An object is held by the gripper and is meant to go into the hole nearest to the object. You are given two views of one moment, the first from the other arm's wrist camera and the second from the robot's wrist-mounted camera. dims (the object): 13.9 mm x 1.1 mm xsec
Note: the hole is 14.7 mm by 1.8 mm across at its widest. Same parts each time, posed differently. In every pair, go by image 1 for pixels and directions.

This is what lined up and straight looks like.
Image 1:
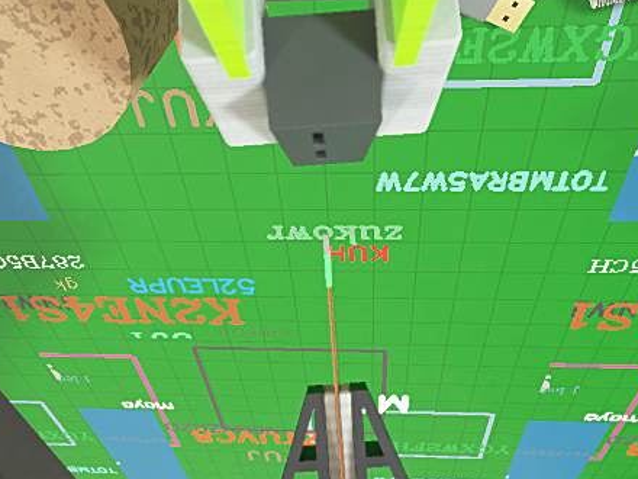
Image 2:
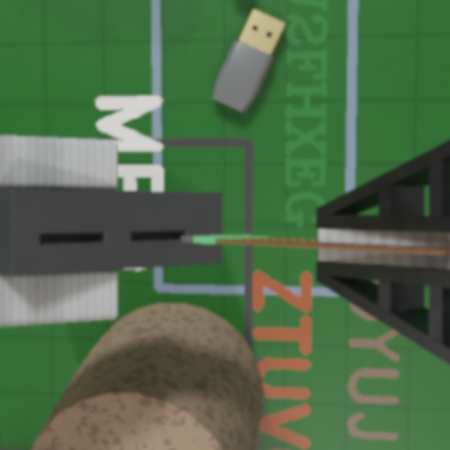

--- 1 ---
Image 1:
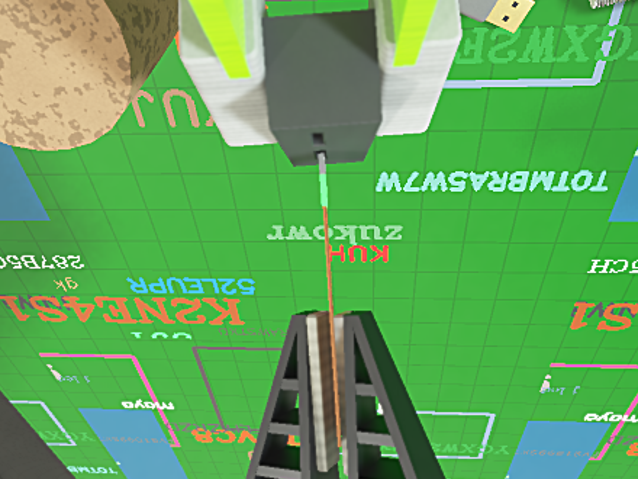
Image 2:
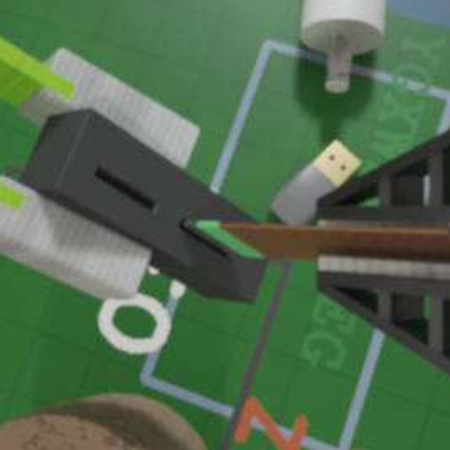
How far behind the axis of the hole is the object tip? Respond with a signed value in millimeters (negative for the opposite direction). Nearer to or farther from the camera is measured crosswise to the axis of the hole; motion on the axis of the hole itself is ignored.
0.1
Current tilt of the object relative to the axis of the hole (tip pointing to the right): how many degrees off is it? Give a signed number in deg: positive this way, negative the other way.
0
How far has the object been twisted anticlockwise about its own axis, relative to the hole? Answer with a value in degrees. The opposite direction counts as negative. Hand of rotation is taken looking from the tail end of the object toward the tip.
0
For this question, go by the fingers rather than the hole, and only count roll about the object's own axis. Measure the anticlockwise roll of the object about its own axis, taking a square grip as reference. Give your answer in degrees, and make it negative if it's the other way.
-26
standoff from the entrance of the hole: 0.5 mm
